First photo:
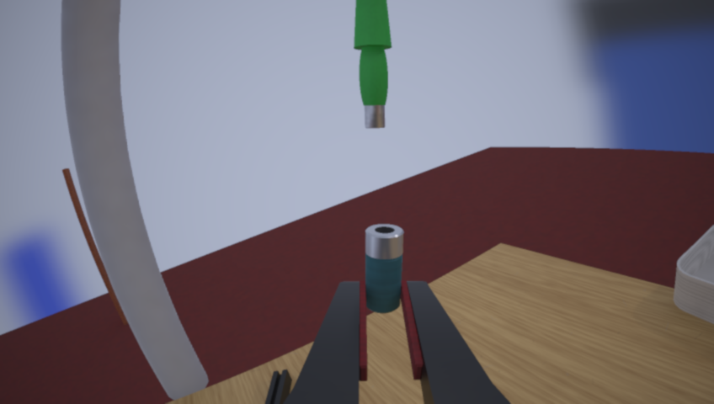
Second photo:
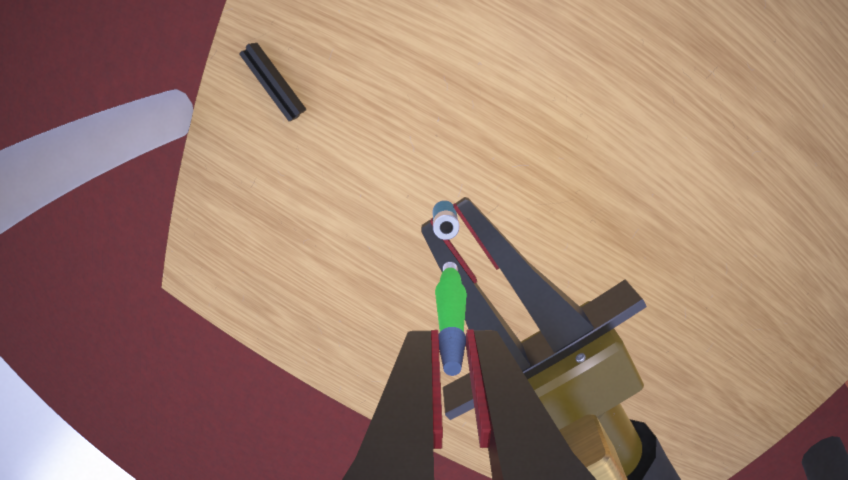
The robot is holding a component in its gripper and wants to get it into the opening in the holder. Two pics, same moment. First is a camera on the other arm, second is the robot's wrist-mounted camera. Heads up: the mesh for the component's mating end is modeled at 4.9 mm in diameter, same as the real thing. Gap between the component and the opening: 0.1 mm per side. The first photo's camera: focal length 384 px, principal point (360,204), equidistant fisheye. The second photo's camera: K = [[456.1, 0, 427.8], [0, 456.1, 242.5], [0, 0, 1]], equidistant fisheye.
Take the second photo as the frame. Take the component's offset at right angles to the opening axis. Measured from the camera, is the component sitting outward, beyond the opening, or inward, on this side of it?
Outward
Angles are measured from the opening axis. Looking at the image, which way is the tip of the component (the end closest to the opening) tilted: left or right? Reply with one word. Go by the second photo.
right
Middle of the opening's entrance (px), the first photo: (384,229)
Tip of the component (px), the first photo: (375,127)
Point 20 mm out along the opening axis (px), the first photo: (385,156)
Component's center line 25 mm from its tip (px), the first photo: (372,26)
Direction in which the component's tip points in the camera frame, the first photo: [0.03, 0.97, 0.26]
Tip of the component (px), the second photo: (450,268)
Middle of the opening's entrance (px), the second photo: (446,227)
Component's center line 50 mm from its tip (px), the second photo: (451,348)
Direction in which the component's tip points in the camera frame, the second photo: [0.03, -0.33, 0.94]
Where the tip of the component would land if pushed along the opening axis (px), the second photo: (446,241)
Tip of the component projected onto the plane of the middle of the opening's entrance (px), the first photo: (373,236)
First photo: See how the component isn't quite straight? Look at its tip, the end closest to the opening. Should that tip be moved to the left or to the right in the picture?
Left
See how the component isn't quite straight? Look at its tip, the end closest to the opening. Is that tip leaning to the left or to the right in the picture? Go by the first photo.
Right
